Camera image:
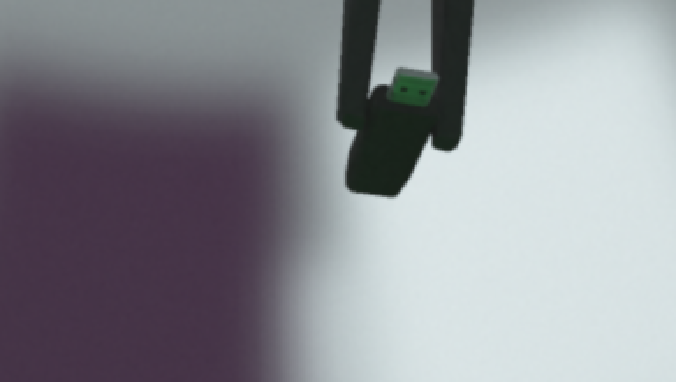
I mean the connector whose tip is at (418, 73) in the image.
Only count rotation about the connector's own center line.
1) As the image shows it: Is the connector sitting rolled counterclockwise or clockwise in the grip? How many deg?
counterclockwise, 8°
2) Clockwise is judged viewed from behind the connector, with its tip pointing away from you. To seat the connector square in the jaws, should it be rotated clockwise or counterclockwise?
counterclockwise
